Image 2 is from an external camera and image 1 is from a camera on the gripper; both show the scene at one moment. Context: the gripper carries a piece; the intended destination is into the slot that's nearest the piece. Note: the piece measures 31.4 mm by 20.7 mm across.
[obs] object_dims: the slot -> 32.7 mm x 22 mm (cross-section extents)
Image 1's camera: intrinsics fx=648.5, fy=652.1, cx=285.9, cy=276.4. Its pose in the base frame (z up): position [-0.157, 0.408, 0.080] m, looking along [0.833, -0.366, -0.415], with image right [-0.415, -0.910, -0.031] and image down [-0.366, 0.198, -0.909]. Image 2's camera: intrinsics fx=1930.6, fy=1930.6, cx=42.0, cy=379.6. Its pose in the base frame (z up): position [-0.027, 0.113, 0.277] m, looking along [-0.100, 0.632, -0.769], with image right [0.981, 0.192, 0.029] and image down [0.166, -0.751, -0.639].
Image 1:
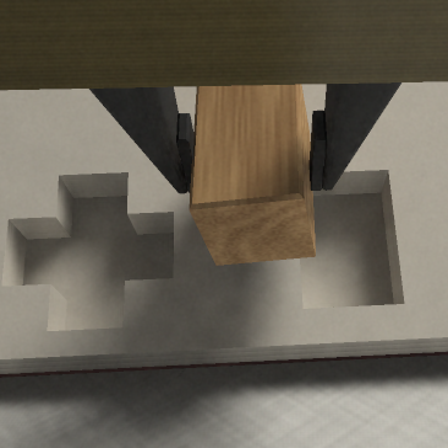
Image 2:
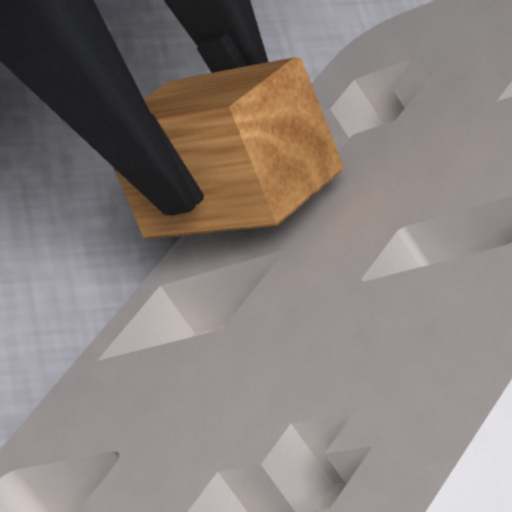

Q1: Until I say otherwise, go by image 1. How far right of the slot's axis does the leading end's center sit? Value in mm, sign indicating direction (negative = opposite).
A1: -19
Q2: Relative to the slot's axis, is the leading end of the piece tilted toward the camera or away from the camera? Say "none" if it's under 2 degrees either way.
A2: Toward
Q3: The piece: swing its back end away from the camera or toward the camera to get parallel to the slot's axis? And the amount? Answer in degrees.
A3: Toward, 7 degrees
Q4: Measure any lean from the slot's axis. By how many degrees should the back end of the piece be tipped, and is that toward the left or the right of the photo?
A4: 9°, toward the right.
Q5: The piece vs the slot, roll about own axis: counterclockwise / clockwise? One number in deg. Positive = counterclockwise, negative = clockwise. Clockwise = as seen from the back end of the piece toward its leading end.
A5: -1
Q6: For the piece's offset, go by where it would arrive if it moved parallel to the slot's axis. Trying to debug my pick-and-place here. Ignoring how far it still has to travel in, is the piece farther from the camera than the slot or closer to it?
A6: Farther
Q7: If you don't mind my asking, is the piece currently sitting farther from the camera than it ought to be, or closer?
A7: farther
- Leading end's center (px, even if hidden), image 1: (265,199)
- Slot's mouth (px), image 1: (347,236)
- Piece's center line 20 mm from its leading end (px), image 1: (248,139)
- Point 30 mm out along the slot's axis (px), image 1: (363,169)
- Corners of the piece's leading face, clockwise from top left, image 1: (224,149), (307,140), (312,255), (220,263)
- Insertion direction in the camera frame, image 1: [-0.01, 0.34, 0.94]
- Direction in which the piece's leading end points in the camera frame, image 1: [0.14, 0.46, 0.87]
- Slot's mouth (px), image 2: (189,306)
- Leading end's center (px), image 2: (243,206)
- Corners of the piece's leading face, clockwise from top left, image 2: (150,239), (213,189), (339,173), (277,225)
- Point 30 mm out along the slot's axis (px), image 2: (91,170)
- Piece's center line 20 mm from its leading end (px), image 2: (201,103)
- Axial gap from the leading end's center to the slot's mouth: 7 mm
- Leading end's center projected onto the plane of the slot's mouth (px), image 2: (264,237)
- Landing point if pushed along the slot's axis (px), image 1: (266,213)
